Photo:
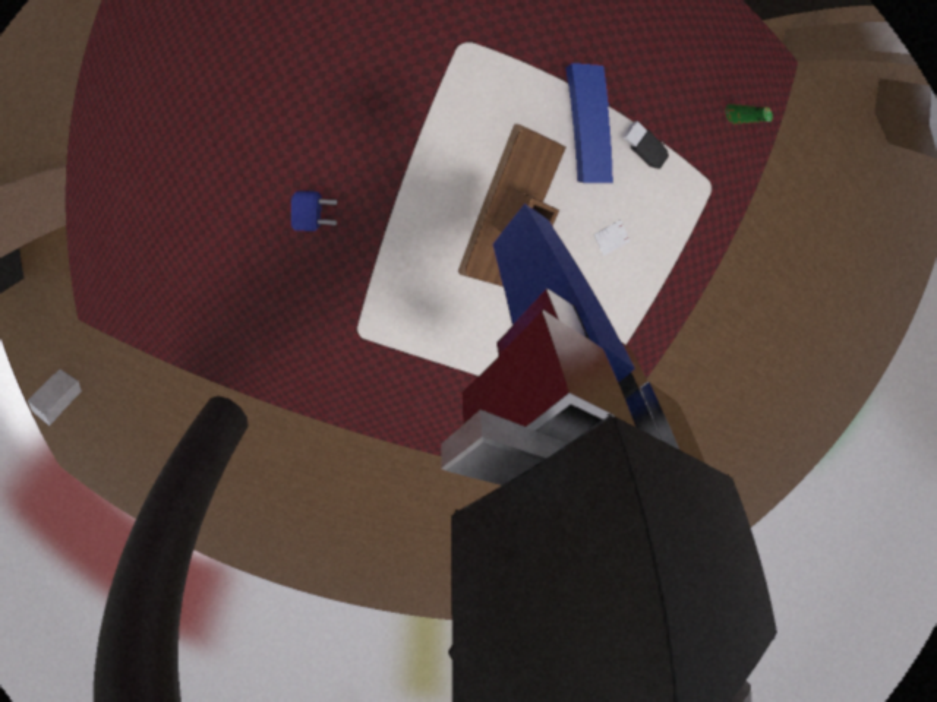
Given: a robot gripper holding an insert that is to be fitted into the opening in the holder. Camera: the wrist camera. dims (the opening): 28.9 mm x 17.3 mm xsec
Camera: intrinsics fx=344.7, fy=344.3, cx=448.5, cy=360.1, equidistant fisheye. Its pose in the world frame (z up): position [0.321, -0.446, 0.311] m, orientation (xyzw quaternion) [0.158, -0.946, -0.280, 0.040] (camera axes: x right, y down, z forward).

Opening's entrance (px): (536, 226)
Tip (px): (520, 232)
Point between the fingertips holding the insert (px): (567, 342)
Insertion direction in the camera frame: [-0.15, -0.58, 0.80]
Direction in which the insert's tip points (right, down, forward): [0.00, -0.70, 0.72]
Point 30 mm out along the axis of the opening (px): (554, 237)
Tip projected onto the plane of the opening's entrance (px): (490, 209)
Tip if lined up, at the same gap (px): (576, 253)
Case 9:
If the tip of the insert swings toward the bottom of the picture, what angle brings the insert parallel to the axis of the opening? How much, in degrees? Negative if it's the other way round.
8
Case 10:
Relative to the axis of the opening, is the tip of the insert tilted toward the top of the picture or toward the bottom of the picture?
Up
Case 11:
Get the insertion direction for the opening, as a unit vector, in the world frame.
[0.17, 0.00, -0.98]
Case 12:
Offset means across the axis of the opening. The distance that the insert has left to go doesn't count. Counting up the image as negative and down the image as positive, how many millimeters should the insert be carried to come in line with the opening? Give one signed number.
+11.7 mm
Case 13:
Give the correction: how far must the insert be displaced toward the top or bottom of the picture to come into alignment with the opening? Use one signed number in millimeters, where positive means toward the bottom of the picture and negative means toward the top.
+11.7 mm
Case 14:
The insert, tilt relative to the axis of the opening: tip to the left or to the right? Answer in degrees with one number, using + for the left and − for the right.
-9
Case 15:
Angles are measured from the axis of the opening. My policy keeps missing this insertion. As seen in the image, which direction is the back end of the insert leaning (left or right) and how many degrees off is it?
Left, 9 degrees
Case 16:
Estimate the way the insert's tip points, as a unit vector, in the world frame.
[0.07, -0.18, -0.98]
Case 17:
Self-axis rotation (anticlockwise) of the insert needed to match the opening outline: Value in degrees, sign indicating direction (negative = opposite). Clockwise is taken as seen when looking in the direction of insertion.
12
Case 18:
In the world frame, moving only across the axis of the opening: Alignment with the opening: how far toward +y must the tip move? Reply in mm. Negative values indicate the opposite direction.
-0.5
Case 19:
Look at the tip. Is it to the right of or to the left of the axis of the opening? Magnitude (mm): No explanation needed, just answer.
35.7 mm left
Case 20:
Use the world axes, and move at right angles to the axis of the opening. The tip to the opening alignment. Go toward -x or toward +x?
-x
